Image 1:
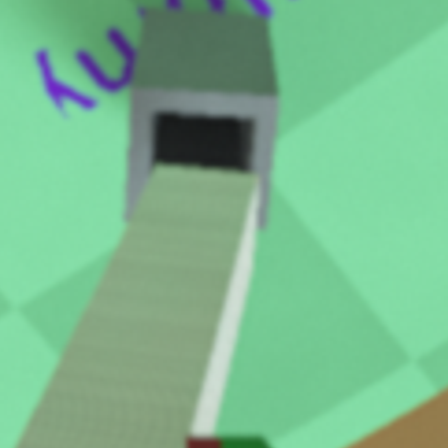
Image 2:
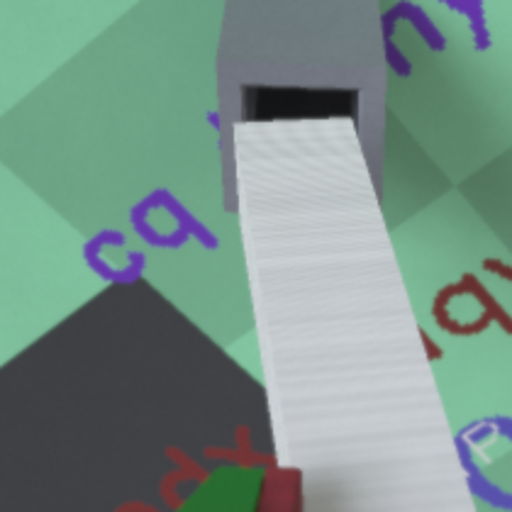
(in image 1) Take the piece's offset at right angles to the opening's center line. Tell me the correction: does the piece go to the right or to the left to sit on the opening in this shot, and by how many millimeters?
To the left, 0.7 millimeters
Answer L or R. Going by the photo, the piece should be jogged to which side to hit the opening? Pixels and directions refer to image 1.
L
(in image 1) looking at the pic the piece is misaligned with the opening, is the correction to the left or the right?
to the left
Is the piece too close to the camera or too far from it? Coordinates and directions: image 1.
Too far
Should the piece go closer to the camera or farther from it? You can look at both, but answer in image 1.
Closer
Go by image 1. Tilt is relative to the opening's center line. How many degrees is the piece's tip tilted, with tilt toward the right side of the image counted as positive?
7°
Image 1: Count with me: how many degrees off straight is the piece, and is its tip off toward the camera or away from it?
4 degrees, away from the camera.
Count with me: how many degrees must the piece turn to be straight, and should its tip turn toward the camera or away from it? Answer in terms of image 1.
4 degrees, toward the camera.
